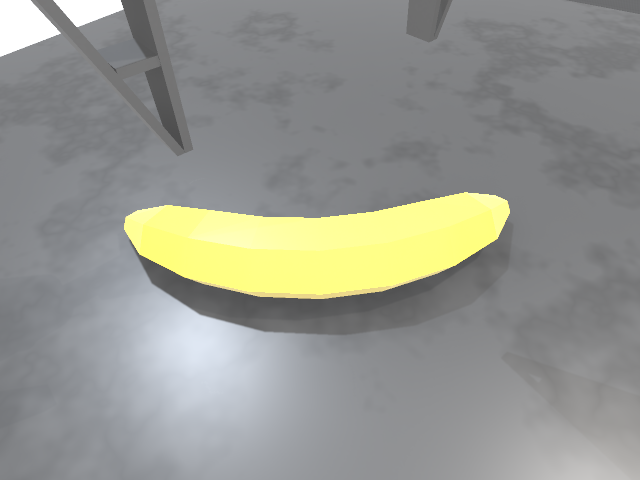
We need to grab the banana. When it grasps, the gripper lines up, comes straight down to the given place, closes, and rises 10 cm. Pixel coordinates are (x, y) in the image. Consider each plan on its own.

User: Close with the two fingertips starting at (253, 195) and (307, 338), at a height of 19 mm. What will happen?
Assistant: It slips out of the fingers as they lift.

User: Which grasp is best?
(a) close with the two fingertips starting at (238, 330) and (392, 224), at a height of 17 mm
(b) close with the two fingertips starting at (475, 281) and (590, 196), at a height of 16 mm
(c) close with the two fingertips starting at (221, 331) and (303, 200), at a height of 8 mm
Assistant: (c)
